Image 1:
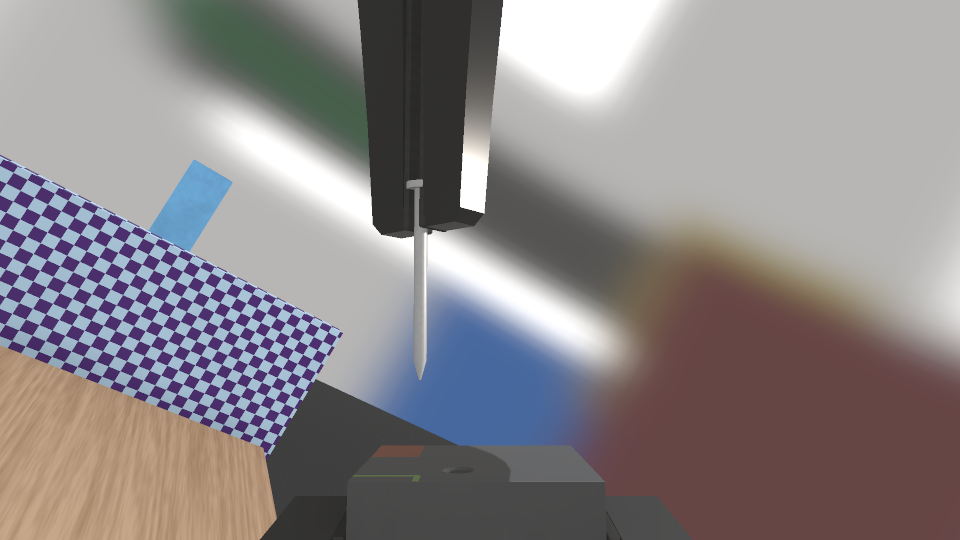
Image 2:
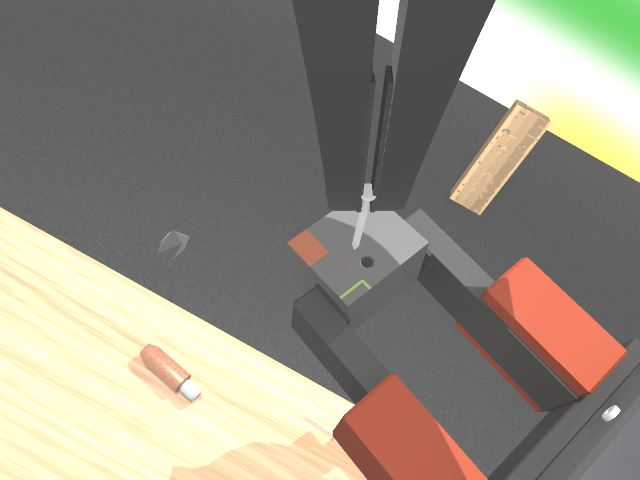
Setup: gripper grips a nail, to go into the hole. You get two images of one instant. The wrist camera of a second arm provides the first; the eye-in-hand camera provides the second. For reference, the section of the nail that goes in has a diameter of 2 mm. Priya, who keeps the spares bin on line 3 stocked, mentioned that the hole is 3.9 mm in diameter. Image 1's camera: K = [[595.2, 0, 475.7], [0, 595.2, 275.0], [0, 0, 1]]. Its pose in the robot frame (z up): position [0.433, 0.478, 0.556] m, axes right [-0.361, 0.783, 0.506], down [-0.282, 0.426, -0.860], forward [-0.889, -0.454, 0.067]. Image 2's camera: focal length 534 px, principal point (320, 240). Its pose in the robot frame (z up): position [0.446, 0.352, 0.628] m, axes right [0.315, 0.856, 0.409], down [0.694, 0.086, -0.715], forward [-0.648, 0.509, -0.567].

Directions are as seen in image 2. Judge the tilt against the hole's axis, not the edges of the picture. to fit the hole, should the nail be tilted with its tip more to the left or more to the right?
right
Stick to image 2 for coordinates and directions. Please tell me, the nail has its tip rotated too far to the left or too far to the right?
Too far to the left.
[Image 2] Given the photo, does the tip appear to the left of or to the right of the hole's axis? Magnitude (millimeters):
left, 4.2 mm
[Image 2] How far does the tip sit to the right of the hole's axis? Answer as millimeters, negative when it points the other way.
-4.2
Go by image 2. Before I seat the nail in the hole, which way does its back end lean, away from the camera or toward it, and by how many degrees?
Toward the camera, by 3.1 degrees.
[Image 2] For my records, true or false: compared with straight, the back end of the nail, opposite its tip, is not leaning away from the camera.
True
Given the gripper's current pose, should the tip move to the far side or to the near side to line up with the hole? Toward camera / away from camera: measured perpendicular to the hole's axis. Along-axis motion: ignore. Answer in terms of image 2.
far side
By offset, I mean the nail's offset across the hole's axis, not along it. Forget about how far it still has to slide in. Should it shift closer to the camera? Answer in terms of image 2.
No
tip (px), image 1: (419, 380)
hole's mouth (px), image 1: (458, 470)
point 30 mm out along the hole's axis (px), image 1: (459, 264)
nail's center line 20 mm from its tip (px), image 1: (420, 245)
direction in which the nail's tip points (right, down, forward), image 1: [0.00, 1.00, -0.03]
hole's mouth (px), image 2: (367, 261)
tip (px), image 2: (354, 249)
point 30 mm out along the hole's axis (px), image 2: (375, 203)
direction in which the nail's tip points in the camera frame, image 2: [-0.06, 0.48, 0.88]
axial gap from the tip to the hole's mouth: 12.8 mm
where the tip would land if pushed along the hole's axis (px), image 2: (352, 271)
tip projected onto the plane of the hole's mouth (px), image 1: (418, 469)
